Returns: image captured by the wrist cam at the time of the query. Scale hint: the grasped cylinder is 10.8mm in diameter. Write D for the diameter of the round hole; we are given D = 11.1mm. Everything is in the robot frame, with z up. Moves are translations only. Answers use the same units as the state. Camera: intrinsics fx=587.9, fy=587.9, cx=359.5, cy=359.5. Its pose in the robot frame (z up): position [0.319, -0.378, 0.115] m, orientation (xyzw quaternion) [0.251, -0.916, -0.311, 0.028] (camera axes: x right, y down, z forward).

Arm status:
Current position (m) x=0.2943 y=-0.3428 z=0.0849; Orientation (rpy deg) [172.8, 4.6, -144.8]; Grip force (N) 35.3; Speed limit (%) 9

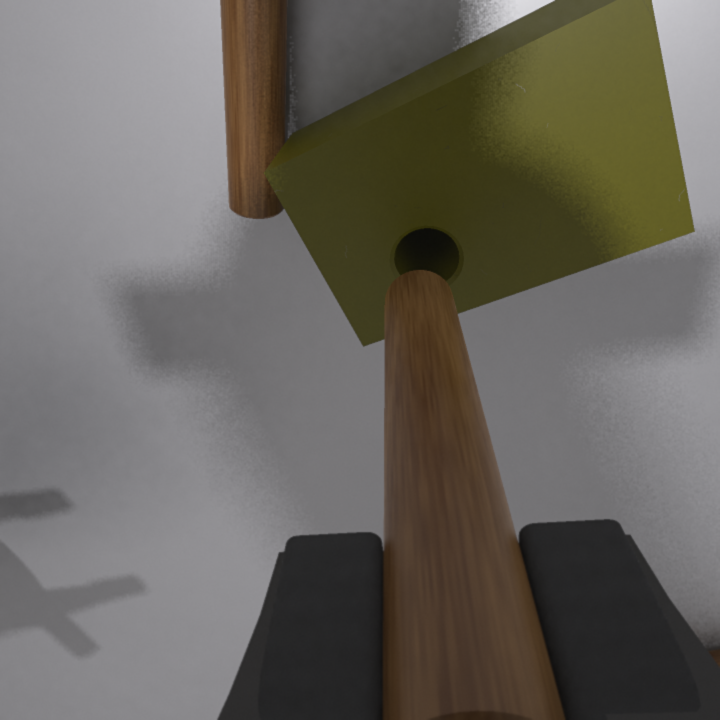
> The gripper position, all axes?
x=0.2943 y=-0.3428 z=0.0849

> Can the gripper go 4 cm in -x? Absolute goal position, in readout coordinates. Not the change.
x=0.2543 y=-0.3428 z=0.0849
